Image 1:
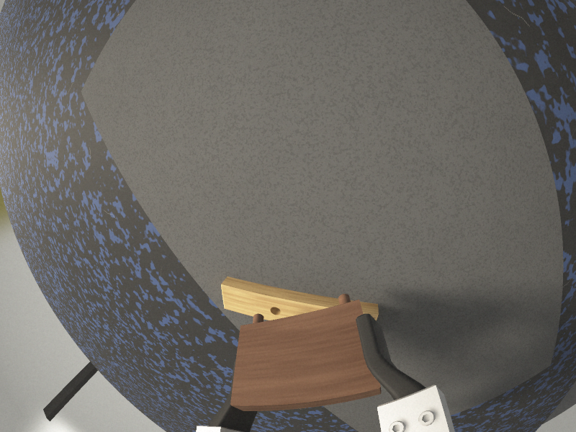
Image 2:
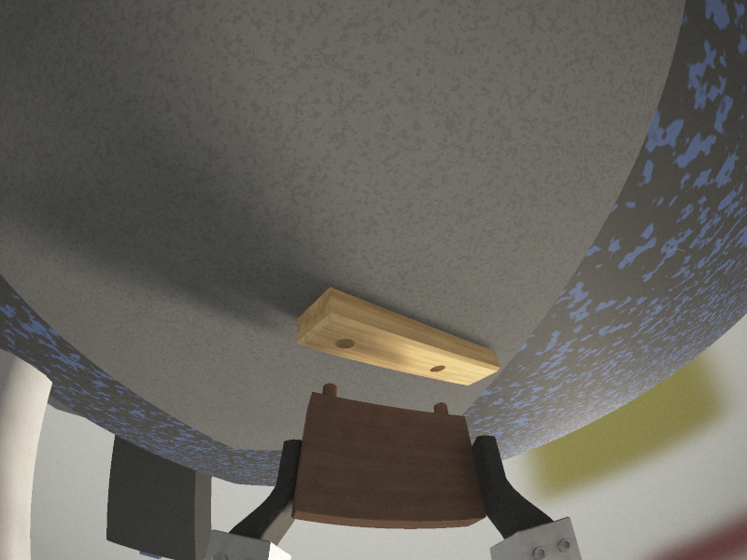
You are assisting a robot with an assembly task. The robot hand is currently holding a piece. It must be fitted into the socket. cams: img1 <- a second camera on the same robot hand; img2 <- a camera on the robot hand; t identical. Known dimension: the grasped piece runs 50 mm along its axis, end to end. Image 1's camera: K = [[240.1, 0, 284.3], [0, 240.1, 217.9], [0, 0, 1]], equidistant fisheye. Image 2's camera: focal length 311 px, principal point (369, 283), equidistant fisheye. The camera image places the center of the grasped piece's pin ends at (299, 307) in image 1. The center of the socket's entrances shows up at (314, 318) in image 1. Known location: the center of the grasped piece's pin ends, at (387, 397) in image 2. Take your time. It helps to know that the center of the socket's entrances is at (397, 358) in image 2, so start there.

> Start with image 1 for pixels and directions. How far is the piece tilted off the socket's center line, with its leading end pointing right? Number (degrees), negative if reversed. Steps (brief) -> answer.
Leading end at (299, 307)
50 mm back along its center line: (304, 405)
If it were straight, that would be at (268, 392)
The difference has a component of 38.9 px right
At about 2.7 px/mm, that's 38.9 / 2.7 = 14.4 mm
Its tail end leans asin(14.4 / 50) = 17° that way, so its leading end points left
Answer: -17

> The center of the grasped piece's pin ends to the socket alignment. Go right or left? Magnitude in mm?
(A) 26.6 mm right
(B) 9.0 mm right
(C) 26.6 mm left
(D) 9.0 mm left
B

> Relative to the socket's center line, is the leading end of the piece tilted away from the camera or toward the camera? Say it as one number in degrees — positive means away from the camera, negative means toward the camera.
-9

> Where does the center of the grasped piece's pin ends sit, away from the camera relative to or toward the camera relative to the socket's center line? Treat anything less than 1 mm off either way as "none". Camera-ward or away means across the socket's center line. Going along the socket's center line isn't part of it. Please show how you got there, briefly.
Image 1: leading end at (299, 307), socket at (314, 318)
Image 2: leading end at (387, 397), socket at (397, 358)
Let g be the gap along the axis, d the offset away from image 1's camera, and s the offset to the right in image 1
s ≈ -9.0 mm
In image 1 it looks -4.0 mm out along the axis: 0.71 g + 0.71 d + 0.03 s = -4.0
In image 2 it looks 14.6 mm out along the axis: 0.91 g - 0.25 d - 0.34 s = 14.6
Solving: g = 8.8 mm, d = -14.1 mm
Answer: Toward

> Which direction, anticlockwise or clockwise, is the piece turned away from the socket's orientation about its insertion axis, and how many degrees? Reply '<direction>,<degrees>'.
anticlockwise,21

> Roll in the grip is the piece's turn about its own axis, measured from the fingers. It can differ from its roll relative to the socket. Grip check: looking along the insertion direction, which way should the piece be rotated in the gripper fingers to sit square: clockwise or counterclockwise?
Counterclockwise
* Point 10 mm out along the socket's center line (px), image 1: (310, 331)
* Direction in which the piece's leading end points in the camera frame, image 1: [0.00, -0.53, 0.85]
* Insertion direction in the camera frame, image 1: [0.27, -0.35, 0.90]
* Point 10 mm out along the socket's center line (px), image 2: (401, 384)
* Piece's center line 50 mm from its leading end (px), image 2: (393, 524)
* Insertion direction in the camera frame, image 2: [-0.10, -0.77, 0.63]
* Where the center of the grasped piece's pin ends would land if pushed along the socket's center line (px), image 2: (385, 376)
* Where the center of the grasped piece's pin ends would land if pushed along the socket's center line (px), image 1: (303, 296)

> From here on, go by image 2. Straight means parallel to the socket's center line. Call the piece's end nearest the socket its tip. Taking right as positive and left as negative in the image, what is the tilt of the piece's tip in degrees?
3°

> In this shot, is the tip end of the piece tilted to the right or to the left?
It's tilted to the right.
